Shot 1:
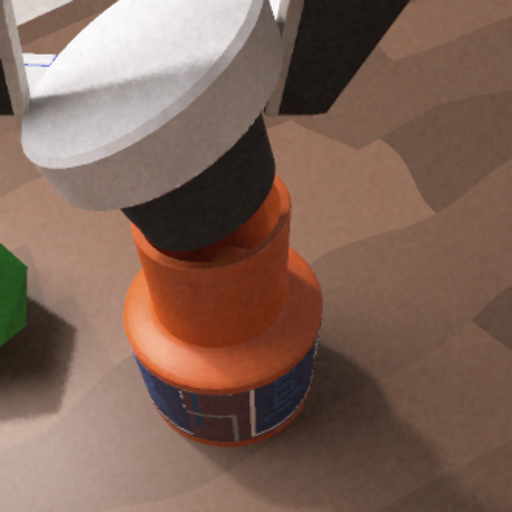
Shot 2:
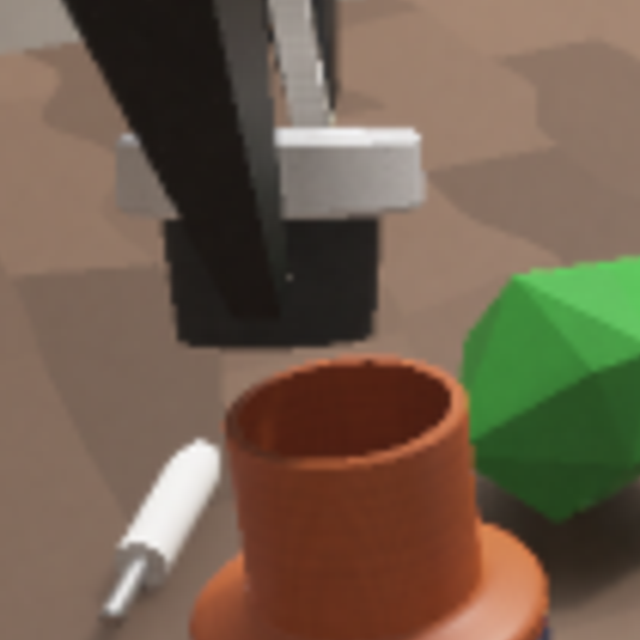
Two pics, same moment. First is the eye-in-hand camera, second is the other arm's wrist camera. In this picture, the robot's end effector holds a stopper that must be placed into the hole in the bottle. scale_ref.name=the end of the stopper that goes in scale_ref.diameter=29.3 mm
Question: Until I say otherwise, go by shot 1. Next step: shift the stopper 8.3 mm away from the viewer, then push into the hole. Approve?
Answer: No. Swing the stopper's top 19° to the right, pivoting on its bottom. Then make that move, and guide it straight in.
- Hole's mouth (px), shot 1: (208, 208)
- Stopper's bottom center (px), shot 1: (204, 193)
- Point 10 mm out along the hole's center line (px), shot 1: (204, 169)
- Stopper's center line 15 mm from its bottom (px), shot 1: (167, 127)
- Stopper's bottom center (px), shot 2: (277, 337)
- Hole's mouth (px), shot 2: (345, 408)
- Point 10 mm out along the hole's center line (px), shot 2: (337, 344)
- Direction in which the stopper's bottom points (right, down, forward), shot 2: [0.00, 0.99, 0.15]
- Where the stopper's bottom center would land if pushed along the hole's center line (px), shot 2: (287, 409)
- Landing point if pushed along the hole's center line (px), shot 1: (210, 237)
